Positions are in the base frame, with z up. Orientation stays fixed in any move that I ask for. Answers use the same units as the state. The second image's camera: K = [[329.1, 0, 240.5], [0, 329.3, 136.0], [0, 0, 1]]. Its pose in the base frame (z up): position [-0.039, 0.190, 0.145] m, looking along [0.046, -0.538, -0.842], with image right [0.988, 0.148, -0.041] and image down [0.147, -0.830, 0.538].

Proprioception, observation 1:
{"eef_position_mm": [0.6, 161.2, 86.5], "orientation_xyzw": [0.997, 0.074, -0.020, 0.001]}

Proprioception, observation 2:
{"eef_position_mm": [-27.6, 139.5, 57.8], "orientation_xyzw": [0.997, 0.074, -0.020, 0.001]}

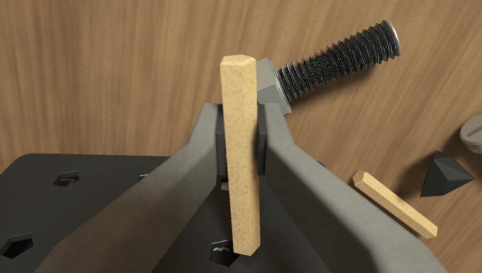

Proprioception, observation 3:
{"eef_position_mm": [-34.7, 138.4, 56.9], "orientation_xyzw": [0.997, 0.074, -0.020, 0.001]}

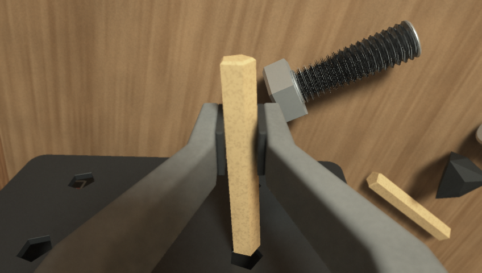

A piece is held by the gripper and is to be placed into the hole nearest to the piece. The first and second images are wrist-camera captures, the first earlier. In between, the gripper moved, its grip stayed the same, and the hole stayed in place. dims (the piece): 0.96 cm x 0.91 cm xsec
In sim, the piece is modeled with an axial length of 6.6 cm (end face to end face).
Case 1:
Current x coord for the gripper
-34.7 mm
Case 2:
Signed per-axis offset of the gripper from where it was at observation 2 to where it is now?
[-7.1, -1.1, -0.9]
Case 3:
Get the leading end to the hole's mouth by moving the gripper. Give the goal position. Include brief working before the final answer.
Now at [-34.7, 138.4, 56.9]
Move by [0.2, -1.6, 2.1]
x: -34.7 + 0.2 = -34.5
y: 138.4 - 1.6 = 136.8
z: 56.9 + 2.1 = 59.0
Final answer: [-34.5, 136.8, 59.0]
